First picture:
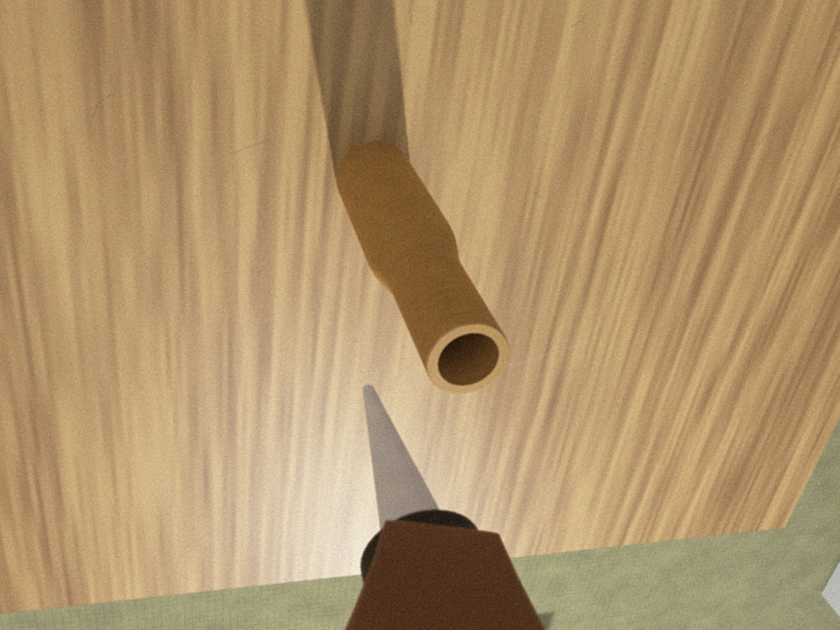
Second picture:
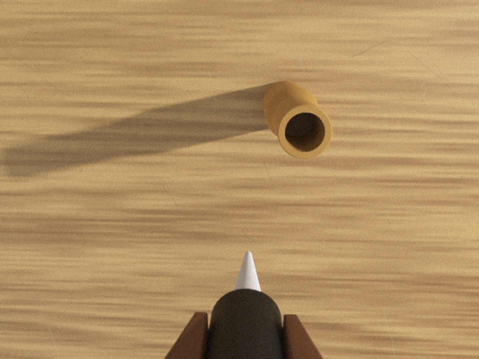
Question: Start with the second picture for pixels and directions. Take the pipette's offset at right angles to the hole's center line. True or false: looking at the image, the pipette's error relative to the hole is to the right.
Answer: False

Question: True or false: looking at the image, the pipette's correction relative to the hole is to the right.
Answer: True

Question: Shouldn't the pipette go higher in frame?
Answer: Yes
